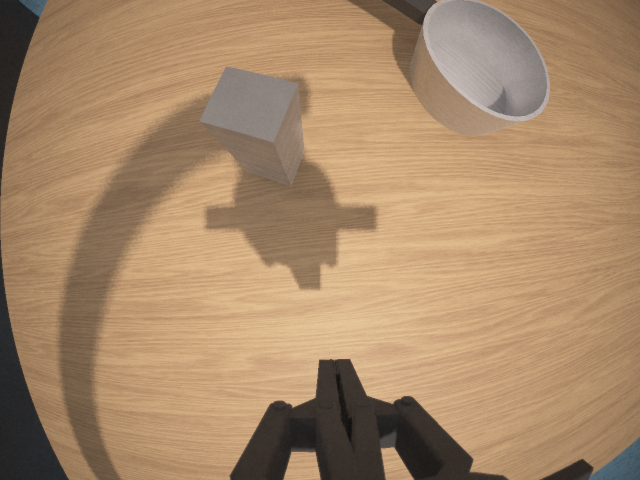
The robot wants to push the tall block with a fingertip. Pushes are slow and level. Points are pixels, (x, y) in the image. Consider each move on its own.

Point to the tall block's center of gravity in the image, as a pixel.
[265, 139]

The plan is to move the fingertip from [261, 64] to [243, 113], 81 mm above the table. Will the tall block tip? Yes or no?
Yes

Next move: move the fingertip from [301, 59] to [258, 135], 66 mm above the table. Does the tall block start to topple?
Yes.
